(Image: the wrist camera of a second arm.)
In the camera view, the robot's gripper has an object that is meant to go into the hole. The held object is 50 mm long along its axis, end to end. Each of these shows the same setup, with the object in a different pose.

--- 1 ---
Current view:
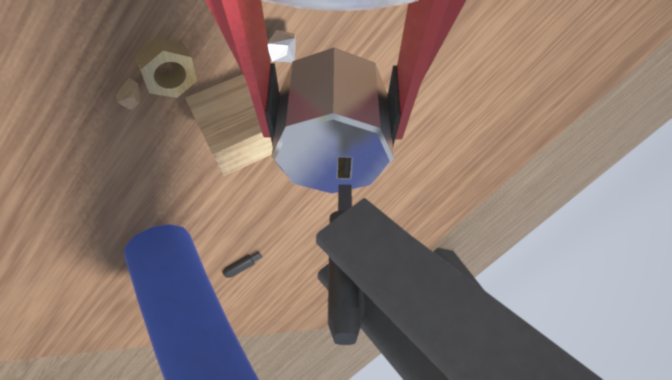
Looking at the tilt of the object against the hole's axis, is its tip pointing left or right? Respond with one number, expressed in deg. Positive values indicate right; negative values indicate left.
0
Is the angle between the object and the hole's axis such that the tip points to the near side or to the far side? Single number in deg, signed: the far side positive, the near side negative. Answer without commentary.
0
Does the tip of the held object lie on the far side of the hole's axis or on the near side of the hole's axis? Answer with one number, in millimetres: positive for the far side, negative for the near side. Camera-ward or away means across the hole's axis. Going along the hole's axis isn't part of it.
0.0
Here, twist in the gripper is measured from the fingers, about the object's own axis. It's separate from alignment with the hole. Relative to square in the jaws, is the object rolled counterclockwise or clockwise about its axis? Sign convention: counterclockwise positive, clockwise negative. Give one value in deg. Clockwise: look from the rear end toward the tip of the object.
0
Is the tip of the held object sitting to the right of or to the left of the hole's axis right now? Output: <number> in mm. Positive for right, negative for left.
0.0
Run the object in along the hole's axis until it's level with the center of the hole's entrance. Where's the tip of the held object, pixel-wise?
(344, 168)
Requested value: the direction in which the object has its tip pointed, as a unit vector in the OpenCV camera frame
[0.01, -0.81, 0.58]

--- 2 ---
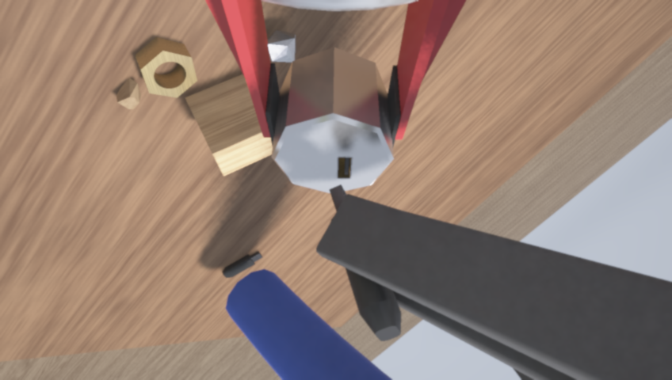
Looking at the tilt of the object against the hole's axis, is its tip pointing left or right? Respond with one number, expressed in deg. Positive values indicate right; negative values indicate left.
-16
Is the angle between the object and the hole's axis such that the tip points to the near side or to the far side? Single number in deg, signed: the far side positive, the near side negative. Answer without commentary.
2
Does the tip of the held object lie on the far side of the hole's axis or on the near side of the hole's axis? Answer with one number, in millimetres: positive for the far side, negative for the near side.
-0.8
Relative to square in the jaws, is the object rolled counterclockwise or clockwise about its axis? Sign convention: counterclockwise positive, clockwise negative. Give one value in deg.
-5
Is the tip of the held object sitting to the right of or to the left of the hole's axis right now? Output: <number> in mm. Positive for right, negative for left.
-1.5
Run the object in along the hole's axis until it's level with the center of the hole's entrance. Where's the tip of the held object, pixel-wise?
(340, 166)
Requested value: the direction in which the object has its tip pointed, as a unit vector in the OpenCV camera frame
[-0.26, -0.76, 0.59]

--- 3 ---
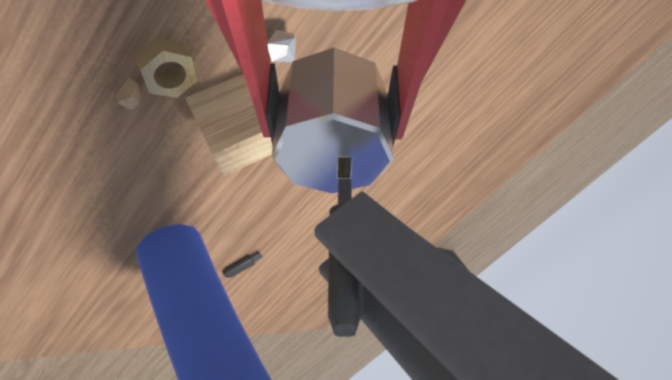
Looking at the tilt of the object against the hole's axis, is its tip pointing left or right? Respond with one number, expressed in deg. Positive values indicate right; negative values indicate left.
0
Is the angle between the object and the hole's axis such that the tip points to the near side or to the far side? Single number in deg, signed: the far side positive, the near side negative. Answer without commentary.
0
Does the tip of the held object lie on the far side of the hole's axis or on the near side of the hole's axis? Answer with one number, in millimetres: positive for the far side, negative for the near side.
0.0
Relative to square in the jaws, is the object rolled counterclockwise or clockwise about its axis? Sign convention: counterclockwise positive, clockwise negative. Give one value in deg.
-2
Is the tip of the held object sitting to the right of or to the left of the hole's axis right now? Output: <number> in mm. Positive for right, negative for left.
-0.1
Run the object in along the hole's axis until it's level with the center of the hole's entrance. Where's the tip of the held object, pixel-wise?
(344, 168)
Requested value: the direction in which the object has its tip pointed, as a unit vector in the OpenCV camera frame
[0.01, -0.81, 0.58]

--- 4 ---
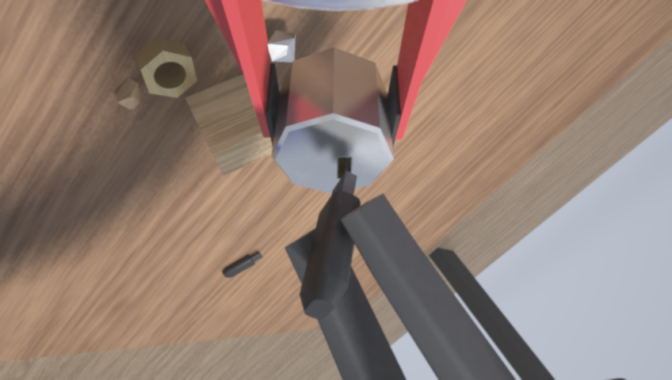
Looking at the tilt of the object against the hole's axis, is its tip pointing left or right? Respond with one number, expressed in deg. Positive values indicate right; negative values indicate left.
8
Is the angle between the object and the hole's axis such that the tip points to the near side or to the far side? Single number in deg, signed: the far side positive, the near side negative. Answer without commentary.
8
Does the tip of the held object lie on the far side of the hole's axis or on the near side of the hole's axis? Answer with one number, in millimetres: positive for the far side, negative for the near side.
0.0
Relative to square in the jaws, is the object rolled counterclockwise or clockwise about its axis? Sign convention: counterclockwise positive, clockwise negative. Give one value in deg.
23
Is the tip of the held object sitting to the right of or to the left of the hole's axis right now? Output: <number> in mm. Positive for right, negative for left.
0.0
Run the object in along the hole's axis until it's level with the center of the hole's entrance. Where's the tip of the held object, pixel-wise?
(344, 168)
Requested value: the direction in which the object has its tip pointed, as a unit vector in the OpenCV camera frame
[0.15, -0.71, 0.69]

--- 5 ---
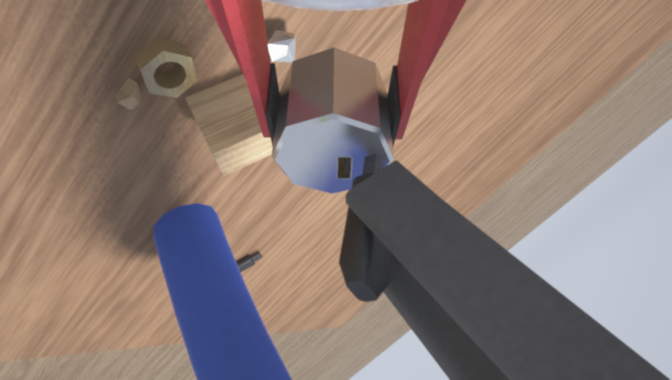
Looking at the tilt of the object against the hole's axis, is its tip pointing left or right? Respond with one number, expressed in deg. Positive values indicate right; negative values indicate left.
8
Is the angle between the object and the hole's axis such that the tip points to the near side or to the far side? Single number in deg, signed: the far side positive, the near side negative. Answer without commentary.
7
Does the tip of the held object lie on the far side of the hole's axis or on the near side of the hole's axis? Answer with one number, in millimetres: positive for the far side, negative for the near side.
-3.1
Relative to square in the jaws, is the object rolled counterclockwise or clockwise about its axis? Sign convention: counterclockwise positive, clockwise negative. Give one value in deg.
30
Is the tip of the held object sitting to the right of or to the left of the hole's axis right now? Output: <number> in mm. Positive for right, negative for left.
11.8
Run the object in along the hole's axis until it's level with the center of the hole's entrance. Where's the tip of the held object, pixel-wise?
(377, 161)
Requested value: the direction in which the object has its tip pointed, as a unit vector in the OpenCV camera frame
[0.15, -0.74, 0.66]

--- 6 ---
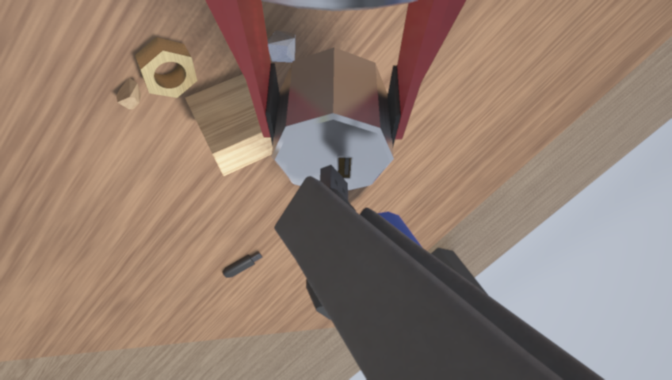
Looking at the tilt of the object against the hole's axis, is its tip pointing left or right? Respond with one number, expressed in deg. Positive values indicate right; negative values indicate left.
0
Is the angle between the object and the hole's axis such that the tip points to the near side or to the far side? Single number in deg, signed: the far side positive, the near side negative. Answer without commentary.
2
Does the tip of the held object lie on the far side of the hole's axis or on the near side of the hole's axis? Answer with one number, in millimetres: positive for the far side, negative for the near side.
-3.6
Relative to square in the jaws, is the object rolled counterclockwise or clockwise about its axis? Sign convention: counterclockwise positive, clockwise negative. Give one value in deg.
-14
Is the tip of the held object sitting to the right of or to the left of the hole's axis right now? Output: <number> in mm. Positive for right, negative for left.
-3.5
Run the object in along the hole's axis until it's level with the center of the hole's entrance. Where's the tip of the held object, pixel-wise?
(334, 161)
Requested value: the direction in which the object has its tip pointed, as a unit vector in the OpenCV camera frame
[0.01, -0.79, 0.62]

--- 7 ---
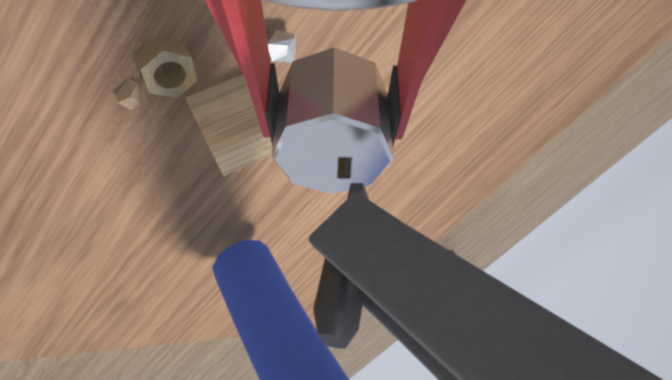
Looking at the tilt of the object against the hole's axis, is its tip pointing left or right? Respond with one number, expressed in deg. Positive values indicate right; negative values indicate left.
10
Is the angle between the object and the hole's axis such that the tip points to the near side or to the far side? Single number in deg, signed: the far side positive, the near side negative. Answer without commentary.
1
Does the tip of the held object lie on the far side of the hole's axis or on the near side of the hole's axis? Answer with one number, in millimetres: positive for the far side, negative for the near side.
-4.2
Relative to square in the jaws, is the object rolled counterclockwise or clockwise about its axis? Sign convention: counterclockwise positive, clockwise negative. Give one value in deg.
0
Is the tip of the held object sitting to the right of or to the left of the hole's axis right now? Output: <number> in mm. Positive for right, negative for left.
5.5
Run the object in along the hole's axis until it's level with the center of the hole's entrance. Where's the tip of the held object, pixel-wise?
(359, 160)
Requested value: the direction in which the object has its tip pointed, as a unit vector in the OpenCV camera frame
[0.19, -0.80, 0.58]

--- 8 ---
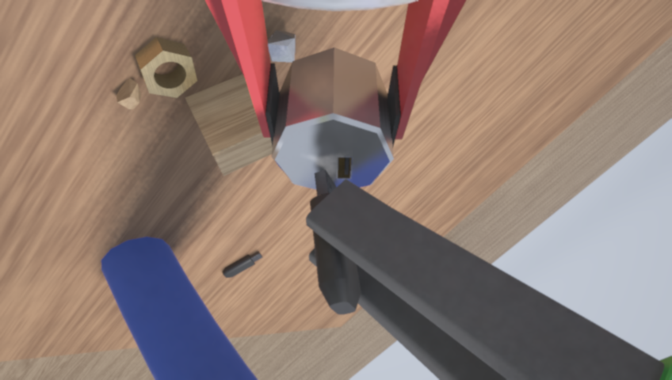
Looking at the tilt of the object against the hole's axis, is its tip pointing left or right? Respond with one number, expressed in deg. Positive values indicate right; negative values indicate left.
-7
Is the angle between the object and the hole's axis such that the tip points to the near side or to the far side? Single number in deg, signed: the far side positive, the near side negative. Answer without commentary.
0
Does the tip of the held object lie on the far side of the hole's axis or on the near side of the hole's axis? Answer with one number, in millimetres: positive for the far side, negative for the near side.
5.8
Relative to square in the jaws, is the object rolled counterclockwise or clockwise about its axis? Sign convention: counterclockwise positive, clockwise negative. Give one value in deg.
21
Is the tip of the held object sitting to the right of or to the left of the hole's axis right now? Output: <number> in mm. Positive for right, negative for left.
-6.9
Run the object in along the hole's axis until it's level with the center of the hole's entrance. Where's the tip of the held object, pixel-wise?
(325, 177)
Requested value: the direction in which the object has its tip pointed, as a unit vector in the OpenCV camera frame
[-0.12, -0.81, 0.57]
